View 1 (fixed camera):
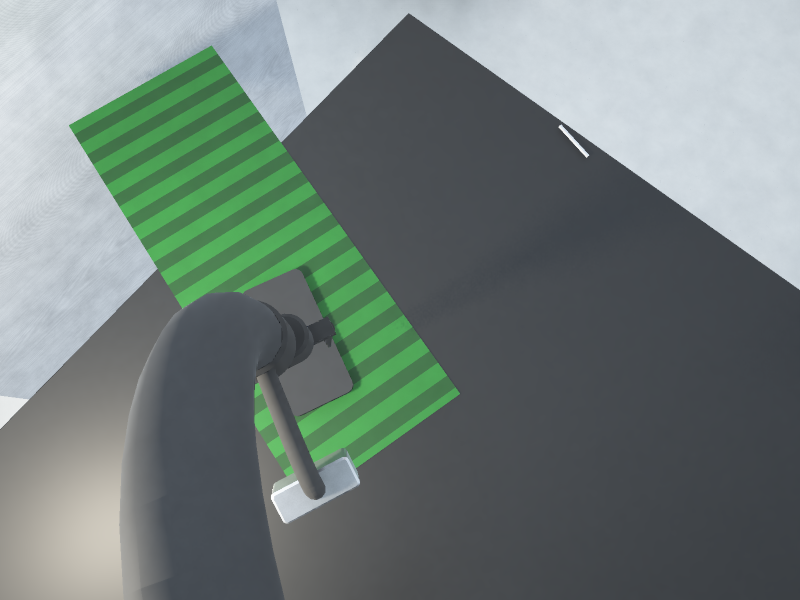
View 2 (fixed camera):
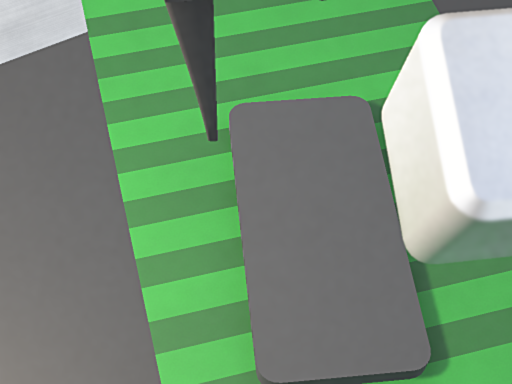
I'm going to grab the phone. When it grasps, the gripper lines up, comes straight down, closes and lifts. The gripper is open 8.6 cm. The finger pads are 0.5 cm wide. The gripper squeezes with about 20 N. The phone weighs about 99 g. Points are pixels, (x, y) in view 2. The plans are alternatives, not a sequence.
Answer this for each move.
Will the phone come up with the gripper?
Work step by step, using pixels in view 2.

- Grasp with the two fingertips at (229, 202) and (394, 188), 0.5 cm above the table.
Way in: clear.
The fingers overlap it by 0.5 cm from their tips.
Width at the pads: 7.7 cm
Once gripped, the pads press on it head-on.
Weight: about 99 g
Center of mass: (319, 226), 2.0 cm horizontally from the middle of where it's gripped
The pads can hold that.
Answer: Yes

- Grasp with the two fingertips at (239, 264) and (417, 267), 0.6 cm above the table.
Way in: clear.
The fingers overlap it by 0.4 cm from their tips.
Width at the pads: 7.8 cm
Once gripped, the pads press on it about 5° from head-on.
Weight: about 99 g
Center of mass: (319, 226), 2.3 cm horizontally from the middle of where it's gripped
The pads can hold that.
Answer: Yes

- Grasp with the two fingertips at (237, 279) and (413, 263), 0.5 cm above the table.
Way in: clear.
The fingers overlap it by 0.5 cm from their tips.
Width at the pads: 7.7 cm
Once gripped, the pads press on it head-on.
Weight: about 99 g
Center of mass: (319, 226), 2.6 cm horizontally from the middle of where it's gripped
The pads can hold that.
Answer: Yes

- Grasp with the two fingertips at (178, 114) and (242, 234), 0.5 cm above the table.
Way in: a finger hits the phone at (241, 234).
Answer: No

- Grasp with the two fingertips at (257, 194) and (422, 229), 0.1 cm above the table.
Way in: a finger hits the phone at (252, 187).
Answer: No
